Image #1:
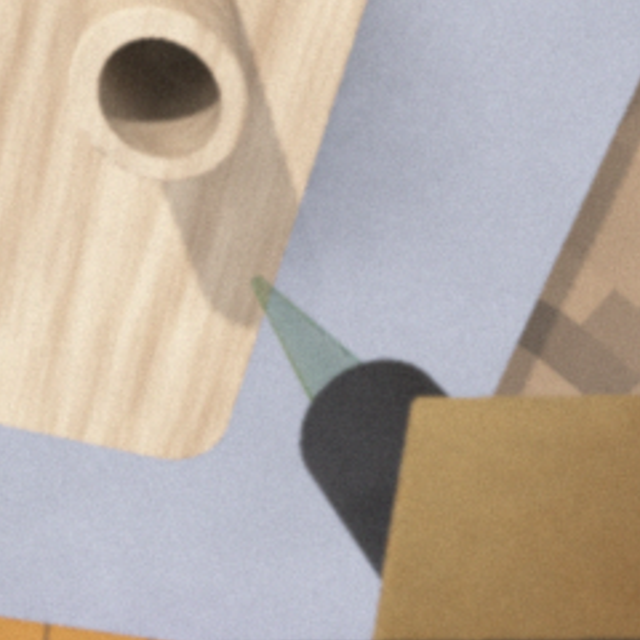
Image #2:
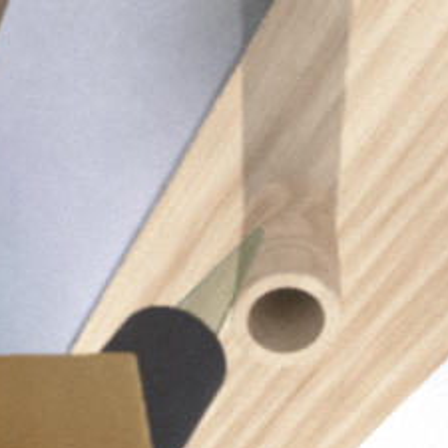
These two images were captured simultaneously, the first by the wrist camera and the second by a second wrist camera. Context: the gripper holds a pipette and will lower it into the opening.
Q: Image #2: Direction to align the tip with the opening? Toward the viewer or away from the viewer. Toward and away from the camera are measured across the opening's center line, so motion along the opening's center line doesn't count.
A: away
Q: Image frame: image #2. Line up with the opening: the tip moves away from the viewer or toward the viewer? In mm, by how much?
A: away, 17 mm
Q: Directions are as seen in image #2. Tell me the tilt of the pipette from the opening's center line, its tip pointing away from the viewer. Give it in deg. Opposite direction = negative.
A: -0.6
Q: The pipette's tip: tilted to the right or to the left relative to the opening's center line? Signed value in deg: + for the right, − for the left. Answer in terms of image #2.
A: 14.5
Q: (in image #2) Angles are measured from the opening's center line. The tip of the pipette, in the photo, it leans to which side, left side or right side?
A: right
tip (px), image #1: (257, 282)
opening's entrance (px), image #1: (160, 99)
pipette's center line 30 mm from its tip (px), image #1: (364, 417)
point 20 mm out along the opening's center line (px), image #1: (157, 179)
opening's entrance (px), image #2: (285, 321)
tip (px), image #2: (259, 232)
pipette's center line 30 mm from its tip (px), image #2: (178, 346)
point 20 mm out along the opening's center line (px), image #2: (283, 396)
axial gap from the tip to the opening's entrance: 7 mm
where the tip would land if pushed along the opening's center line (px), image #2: (261, 212)
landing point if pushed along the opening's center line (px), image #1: (254, 254)
